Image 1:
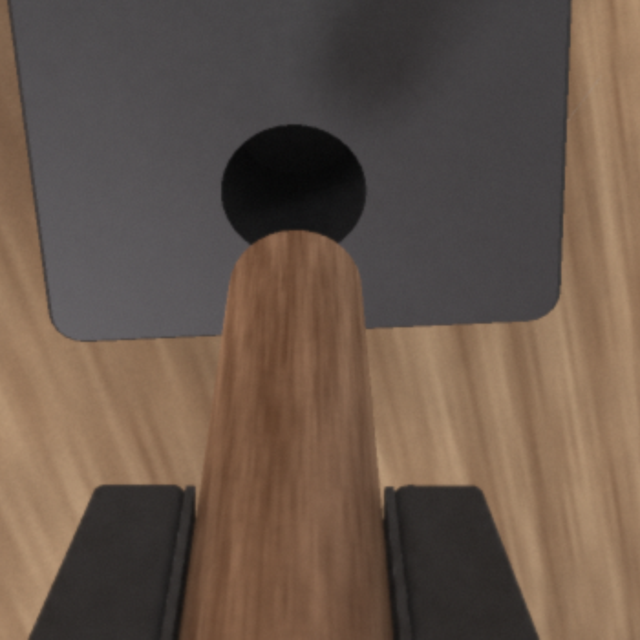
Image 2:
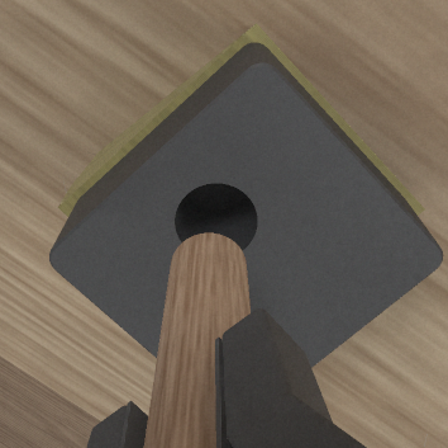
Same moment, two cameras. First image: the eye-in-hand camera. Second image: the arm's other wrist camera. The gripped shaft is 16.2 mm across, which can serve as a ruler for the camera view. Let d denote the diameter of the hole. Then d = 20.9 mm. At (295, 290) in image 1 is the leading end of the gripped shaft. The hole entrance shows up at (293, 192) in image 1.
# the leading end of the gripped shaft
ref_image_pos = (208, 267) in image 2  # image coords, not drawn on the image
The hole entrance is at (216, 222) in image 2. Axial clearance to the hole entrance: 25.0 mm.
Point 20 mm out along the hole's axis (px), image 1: (291, 257)
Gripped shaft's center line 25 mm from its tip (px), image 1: (292, 414)
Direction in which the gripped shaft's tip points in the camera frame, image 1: [-0.05, -0.32, 0.95]
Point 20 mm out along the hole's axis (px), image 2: (216, 260)
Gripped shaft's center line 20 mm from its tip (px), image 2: (207, 321)
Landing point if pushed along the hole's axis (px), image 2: (210, 218)
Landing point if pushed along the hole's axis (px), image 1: (297, 203)

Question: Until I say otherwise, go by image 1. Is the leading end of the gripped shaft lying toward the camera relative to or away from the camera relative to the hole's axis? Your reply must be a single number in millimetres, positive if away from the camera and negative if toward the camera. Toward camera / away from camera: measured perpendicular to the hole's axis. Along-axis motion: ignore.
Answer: +1.8

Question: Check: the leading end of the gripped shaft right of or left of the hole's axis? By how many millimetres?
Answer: 0.6 mm right
